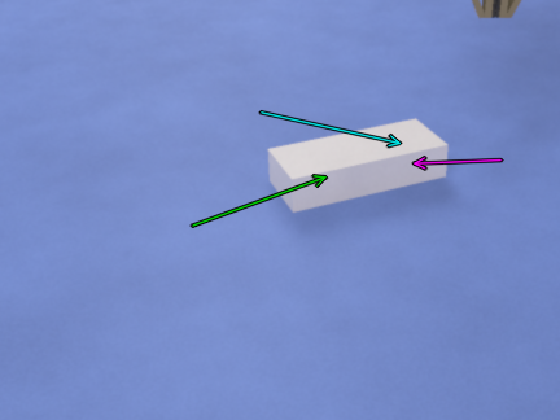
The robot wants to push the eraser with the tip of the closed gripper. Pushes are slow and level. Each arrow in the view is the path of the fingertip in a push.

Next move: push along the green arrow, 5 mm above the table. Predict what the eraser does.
It slides along with almost no turn.
